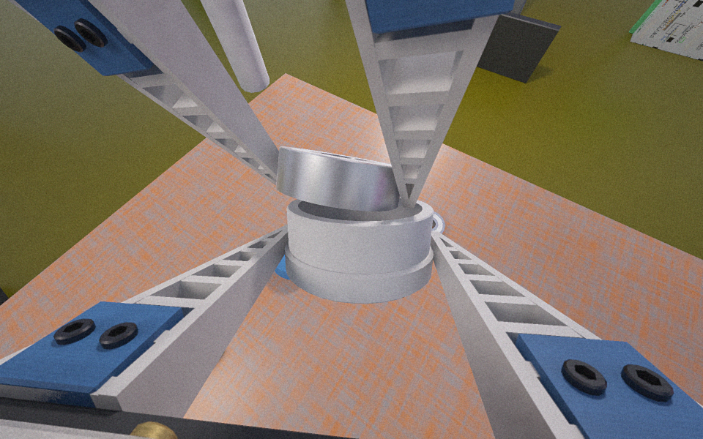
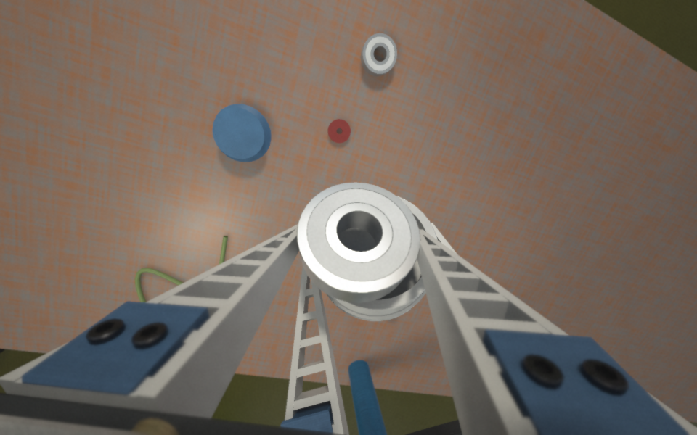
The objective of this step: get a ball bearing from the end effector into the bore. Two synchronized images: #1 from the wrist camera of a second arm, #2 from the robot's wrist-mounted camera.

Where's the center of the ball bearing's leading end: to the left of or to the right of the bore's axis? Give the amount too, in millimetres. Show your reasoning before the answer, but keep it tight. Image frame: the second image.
Leading end at (355, 246), bore at (374, 244)
Gap along the axis ≈ 3.4 mm
Pushed straight in, it lands at (356, 249)
Its miss has a component of 18.5 px to the left
Scale that way ≈ 2.43 px/mm
Offset = 18.5 / 2.43 = 7.6 mm
=> 7.6 mm left
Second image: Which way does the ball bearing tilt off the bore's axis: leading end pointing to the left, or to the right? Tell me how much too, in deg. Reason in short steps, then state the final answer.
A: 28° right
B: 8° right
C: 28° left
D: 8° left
Leading end at (355, 246)
10 mm back along its center line: (358, 234)
If it were straight, that would be at (354, 236)
The difference has a component of 3.8 px to the right
At about 2.74 px/mm, that's 3.8 / 2.74 = 1.4 mm
Its back end leans asin(1.4 / 10) = 8° that way, so its leading end points to the left
=> D
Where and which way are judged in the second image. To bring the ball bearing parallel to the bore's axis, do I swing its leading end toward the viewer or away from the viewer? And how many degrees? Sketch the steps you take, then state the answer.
If it were straight, the ball bearing would be seen about 21° from end-on
It's seen about 25° from end-on
Its back end leans 25 - 21 = 4° away from the viewer, so its leading end points toward the viewer
=> 4° away
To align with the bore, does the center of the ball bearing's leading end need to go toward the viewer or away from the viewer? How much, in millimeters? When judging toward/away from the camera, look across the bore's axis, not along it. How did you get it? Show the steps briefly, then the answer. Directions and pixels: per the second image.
The second image: leading end at (355, 246), bore at (374, 244)
The first image: leading end at (338, 194), bore at (359, 204)
Let g be the gap along the axis, d the offset away from the second image's camera, and s the offset to the right in the second image
s ≈ -7.6 mm
In the second image it looks -1.5 mm out along the axis: 0.37 g + 0.92 d + 0.09 s = -1.5
In the first image it looks 3.4 mm out along the axis: 0.98 g + 0.2 d - 0.06 s = 3.4
Solving: g = 3.5 mm, d = -2.3 mm
=> 2.3 mm away
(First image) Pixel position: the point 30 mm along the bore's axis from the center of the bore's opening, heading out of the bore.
(362, 116)
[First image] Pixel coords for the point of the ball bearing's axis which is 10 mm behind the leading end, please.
(342, 166)
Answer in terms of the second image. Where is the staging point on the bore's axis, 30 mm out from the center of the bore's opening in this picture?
(377, 207)
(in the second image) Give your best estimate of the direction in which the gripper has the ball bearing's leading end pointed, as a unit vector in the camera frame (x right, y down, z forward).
[-0.07, 0.51, 0.85]
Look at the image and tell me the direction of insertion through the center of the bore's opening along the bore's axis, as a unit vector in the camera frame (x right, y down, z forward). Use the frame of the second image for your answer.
[0.06, 0.47, 0.88]
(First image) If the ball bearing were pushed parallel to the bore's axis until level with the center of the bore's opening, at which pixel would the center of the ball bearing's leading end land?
(338, 203)
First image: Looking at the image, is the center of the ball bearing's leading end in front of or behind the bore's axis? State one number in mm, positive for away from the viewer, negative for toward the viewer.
0.5
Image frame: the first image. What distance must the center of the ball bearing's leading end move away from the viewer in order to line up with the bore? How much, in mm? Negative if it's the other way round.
-0.5
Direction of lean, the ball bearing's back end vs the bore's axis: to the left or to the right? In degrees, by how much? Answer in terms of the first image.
9° right
